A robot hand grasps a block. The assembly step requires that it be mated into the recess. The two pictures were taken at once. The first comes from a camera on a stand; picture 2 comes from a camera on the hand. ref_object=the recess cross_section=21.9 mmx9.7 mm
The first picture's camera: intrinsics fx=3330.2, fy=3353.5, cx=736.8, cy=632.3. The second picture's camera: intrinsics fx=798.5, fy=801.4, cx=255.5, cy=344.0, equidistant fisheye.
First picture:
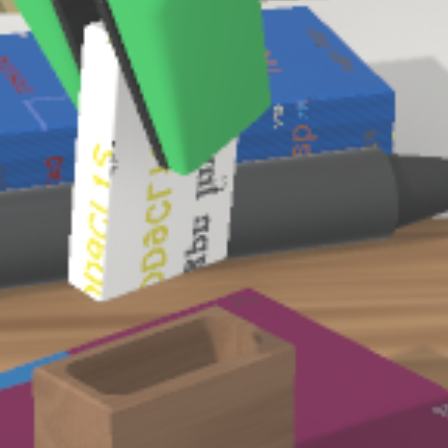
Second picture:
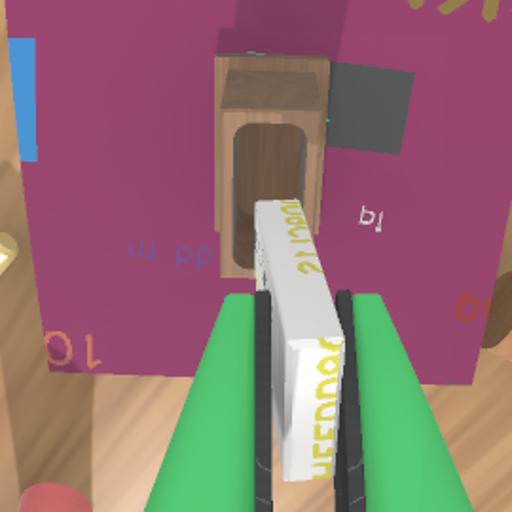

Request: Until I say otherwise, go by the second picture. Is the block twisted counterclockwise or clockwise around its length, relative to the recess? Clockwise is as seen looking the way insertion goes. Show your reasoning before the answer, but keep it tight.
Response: Across its leading end, its midline runs from (259, 263) to (293, 261)
Matched to the recess, that would run from (259, 262) to (293, 261)
So it's rolled about 2° counterclockwise
Answer: counterclockwise
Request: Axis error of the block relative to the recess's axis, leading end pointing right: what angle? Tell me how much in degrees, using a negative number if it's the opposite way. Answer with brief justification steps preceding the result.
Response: Leading end at (276, 262)
20 mm back along its center line: (299, 357)
If it were straight, that would be at (276, 358)
The difference has a component of 22.7 px right
At about 9.61 px/mm, that's 22.7 / 9.61 = 2.4 mm
Its back end leans asin(2.4 / 20) = 7° that way, so its leading end points left
Answer: -7
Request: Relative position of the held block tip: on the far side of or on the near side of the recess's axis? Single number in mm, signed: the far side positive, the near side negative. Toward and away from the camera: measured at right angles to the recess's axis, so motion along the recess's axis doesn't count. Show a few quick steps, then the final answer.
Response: The second picture: leading end at (276, 262), recess at (268, 199)
The first picture: leading end at (147, 273), recess at (165, 355)
Let g be the gap along the axis, d the offset away from the second picture's camera, and s the offset to the right in the second picture
s ≈ 1.1 mm
In the second picture it looks 7.7 mm out along the axis: 0.43 g + 0.9 d - 0.01 s = 7.7
In the first picture it looks 8.5 mm out along the axis: 0.9 g - 0.29 d - 0.33 s = 8.5
Solving: g = 10.9 mm, d = 3.3 mm
Answer: 3.3
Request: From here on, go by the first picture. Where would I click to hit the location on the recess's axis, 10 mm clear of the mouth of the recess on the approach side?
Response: (165, 269)
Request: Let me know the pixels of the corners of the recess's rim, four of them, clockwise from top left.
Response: (55, 367), (215, 312), (272, 342), (113, 400)
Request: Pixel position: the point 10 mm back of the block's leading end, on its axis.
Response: (154, 188)
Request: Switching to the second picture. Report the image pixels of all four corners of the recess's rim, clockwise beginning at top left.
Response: (233, 122), (308, 124), (299, 271), (231, 268)
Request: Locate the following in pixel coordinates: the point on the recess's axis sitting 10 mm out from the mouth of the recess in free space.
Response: (267, 234)
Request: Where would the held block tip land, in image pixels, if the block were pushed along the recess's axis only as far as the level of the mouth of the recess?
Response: (276, 221)
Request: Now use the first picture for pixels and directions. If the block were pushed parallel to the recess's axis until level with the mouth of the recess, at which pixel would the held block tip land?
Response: (148, 367)
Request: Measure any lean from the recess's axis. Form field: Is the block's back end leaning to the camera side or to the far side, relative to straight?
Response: The back end leans 5° to the camera side.
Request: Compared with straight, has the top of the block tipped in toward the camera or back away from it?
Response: It has tipped 5 degrees in toward the camera.
